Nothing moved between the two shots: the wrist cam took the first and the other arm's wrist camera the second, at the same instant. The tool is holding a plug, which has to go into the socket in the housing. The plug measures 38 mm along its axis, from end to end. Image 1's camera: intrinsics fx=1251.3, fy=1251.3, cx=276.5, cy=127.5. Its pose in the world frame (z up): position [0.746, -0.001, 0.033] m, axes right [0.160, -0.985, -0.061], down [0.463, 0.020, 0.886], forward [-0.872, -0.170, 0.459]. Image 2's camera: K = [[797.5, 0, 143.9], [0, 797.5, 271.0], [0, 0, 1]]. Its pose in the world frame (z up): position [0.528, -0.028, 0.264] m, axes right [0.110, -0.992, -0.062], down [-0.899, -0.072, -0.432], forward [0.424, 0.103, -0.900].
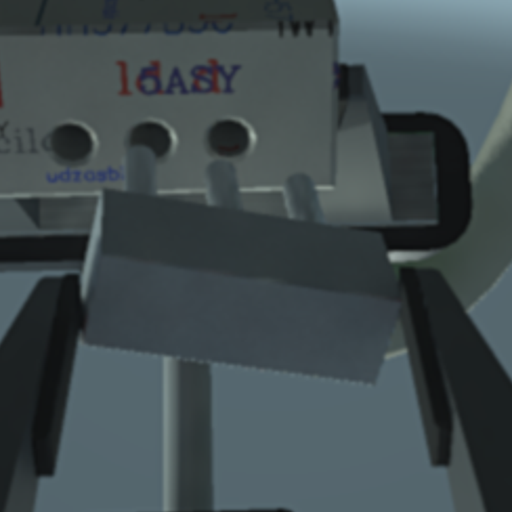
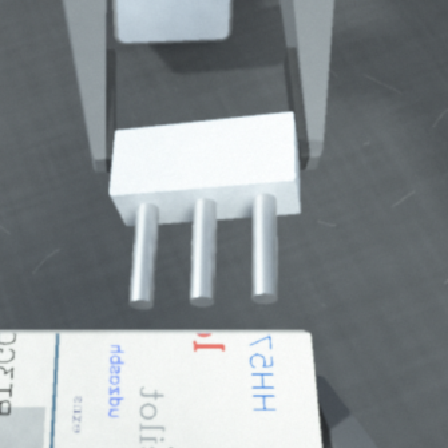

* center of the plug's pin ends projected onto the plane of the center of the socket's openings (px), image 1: (219, 145)
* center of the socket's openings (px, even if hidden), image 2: (146, 347)
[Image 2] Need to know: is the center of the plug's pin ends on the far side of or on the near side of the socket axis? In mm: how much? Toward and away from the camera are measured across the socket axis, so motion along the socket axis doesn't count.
0 mm
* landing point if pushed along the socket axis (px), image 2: (203, 346)
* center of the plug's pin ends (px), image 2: (201, 301)
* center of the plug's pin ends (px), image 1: (220, 173)
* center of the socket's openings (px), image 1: (150, 142)
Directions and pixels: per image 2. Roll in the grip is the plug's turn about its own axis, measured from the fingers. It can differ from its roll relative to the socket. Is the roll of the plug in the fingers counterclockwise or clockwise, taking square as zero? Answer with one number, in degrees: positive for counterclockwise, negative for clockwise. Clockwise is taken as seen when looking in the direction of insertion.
-14
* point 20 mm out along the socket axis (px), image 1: (144, 208)
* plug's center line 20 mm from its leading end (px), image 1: (231, 244)
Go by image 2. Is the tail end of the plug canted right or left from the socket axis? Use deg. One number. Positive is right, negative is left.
4
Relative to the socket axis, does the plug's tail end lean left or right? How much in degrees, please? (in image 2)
4° right
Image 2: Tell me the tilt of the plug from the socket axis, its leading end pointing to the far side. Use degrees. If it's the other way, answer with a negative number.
-1
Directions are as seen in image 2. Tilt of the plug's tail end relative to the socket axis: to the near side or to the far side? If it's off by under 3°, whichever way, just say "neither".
neither
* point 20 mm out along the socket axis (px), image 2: (146, 253)
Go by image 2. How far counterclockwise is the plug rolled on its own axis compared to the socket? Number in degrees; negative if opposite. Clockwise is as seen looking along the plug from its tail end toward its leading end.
-14
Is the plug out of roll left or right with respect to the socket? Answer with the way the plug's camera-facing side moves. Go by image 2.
left
